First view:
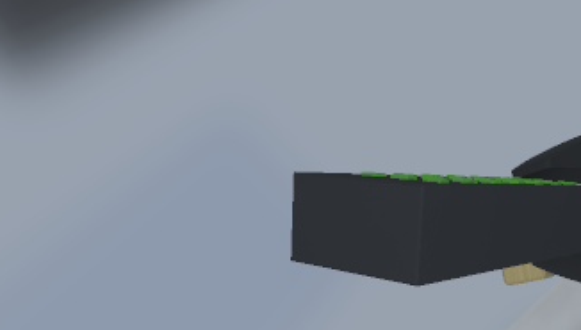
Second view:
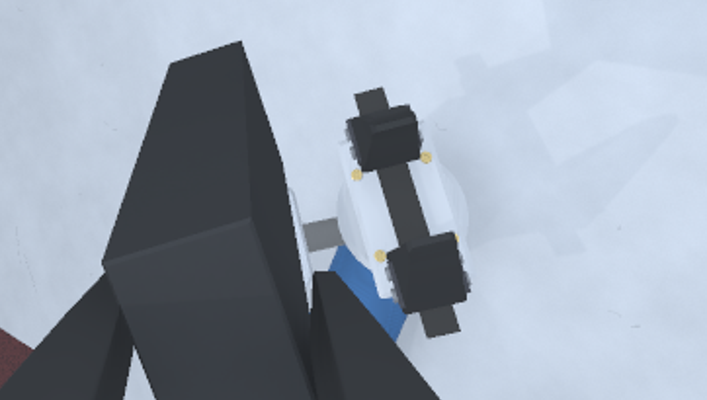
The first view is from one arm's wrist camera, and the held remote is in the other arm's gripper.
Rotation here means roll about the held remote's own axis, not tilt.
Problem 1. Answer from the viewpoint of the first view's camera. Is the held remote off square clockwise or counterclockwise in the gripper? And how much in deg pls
clockwise, 20°

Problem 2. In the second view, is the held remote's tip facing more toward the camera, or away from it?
away
